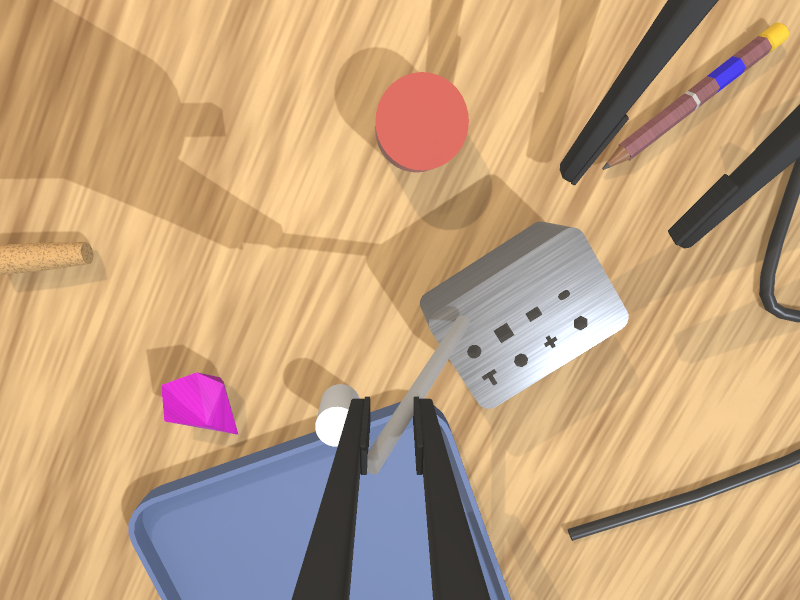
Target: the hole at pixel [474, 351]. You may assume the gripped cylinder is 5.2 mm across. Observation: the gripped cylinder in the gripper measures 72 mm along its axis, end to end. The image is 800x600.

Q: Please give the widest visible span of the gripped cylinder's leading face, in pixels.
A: 14 px
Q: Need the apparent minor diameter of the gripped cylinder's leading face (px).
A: 11 px
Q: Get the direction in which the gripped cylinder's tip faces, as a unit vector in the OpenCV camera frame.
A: [0.42, -0.48, 0.77]
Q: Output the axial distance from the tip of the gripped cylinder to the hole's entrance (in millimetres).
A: 3.8 mm
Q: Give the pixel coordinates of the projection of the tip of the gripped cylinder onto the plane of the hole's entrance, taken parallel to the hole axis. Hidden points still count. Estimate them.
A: [461, 319]
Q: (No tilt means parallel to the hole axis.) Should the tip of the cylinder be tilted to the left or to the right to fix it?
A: The tip should be tilted to the left.
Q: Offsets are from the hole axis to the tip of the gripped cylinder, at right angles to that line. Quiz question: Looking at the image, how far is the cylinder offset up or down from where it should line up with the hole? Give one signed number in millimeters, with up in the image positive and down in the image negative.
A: +12.6 mm
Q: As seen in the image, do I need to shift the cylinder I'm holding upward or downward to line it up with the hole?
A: downward
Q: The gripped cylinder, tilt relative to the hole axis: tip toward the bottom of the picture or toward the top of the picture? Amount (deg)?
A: Up, 18°
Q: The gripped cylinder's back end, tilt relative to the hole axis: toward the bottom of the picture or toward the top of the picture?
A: Down
